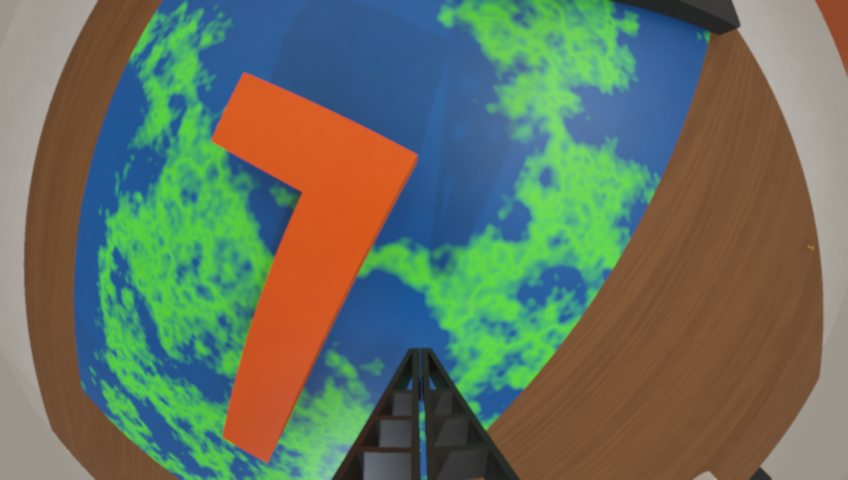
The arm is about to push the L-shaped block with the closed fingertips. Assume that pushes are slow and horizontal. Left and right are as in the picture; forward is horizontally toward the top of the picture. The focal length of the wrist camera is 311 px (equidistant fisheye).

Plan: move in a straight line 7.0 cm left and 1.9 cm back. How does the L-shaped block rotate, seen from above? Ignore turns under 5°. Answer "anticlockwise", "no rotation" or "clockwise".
clockwise

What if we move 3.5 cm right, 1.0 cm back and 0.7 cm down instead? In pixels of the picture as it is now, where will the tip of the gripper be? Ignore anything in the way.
[500, 367]

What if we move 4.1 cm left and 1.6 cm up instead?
[307, 378]

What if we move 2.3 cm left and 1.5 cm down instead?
[368, 340]
